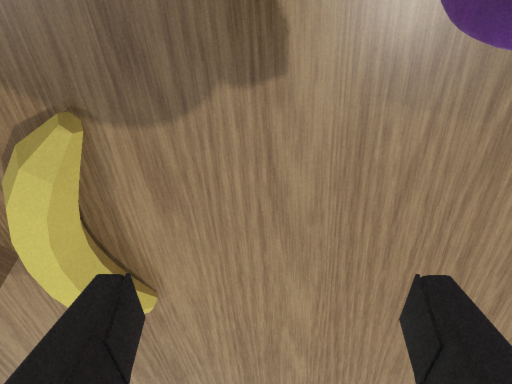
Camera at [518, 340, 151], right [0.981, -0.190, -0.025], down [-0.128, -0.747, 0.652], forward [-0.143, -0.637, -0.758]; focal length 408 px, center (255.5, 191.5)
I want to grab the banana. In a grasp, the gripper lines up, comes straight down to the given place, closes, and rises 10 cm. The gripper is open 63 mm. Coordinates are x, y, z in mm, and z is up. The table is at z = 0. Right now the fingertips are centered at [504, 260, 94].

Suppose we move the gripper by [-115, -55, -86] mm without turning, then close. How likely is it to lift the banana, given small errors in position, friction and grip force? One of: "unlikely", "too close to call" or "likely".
likely

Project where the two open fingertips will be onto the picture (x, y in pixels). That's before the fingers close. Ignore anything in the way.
[12, 238] and [130, 238]

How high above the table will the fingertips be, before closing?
8 mm
